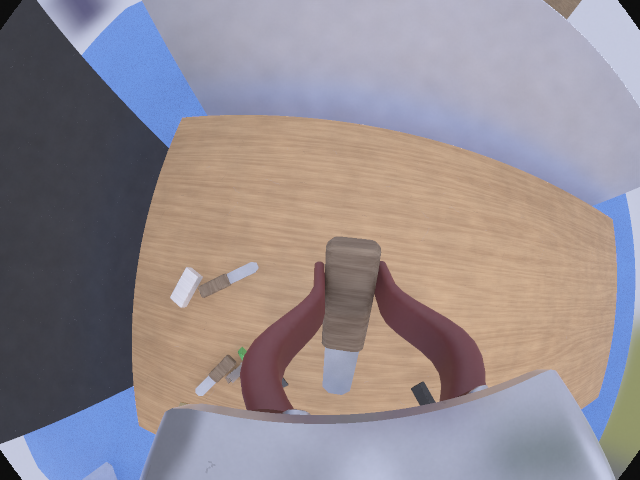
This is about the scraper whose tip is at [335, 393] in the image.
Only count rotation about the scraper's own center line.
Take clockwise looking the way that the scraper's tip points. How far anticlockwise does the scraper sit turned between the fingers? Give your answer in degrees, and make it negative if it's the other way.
-12
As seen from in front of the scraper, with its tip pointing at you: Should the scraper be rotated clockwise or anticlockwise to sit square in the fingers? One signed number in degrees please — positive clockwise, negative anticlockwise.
12
